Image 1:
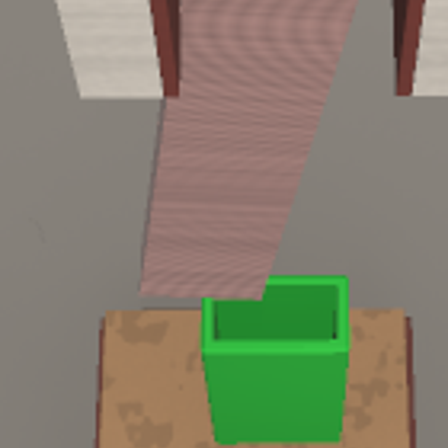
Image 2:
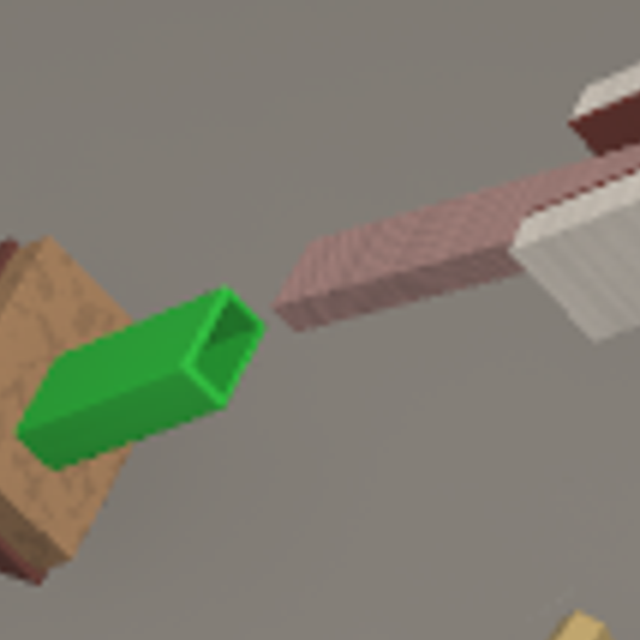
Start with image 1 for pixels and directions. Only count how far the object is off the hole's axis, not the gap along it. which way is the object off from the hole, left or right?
left
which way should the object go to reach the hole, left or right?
right
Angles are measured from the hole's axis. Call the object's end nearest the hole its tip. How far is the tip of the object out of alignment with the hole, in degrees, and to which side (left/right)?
7 degrees, left
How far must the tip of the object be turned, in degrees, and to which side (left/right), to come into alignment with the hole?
7 degrees, right
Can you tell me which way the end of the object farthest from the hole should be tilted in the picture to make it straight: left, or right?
Left
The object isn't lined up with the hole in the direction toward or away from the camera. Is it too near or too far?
Too far
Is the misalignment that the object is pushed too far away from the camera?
Yes
